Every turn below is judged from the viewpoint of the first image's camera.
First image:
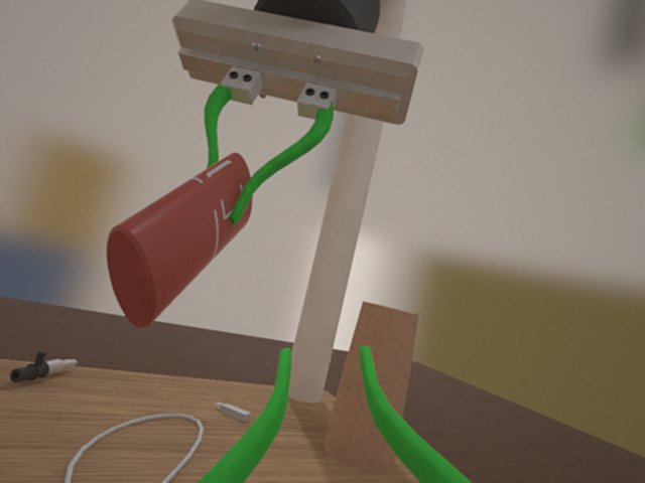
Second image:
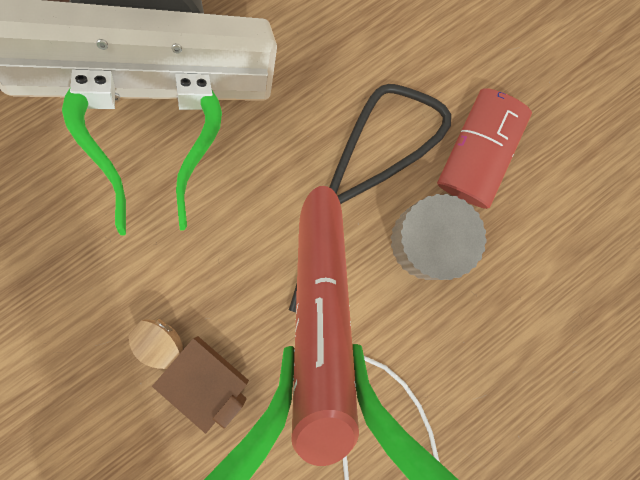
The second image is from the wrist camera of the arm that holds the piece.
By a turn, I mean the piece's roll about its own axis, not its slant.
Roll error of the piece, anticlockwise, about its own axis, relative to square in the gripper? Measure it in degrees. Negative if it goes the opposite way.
4
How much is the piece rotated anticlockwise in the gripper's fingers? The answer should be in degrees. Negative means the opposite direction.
4
